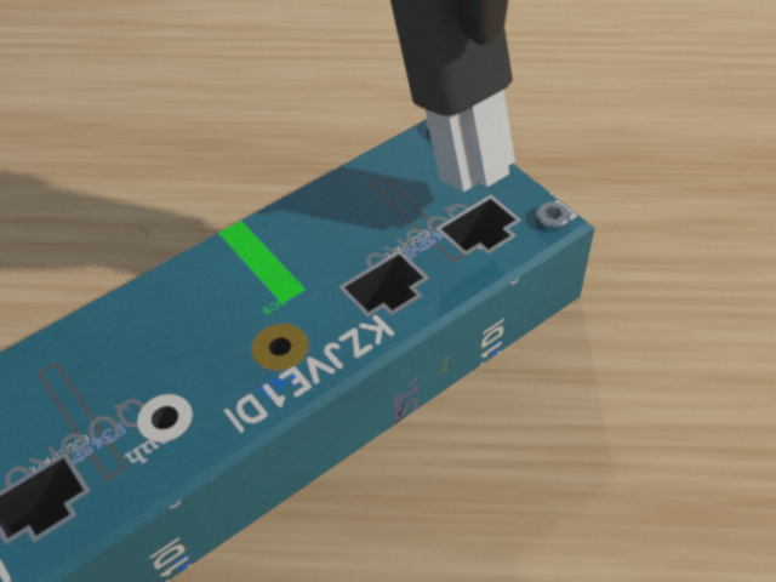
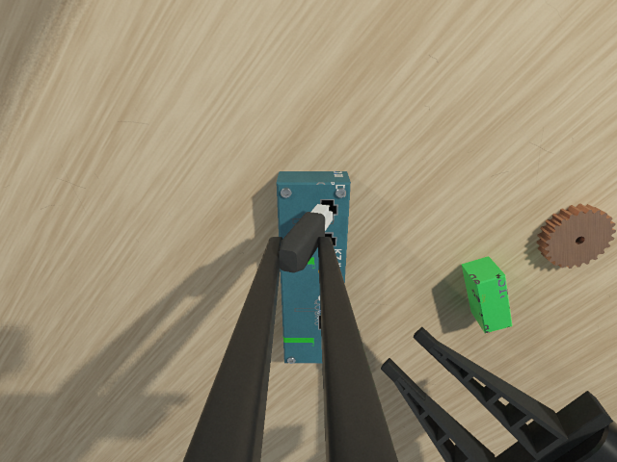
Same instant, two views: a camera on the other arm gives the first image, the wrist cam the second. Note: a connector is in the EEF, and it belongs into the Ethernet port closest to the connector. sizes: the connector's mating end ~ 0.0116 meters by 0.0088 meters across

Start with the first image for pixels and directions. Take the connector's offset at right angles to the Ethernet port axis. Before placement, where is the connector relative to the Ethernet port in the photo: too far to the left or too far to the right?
It's too far to the left.
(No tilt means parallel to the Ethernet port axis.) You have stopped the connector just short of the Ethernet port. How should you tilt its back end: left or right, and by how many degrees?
Right, 12.5°
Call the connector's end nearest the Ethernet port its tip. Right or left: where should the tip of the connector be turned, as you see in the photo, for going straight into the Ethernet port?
left
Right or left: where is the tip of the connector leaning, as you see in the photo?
right
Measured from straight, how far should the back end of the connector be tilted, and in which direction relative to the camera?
14.1°, toward the camera
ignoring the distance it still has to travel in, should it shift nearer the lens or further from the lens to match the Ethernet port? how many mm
nearer the lens, 3 mm
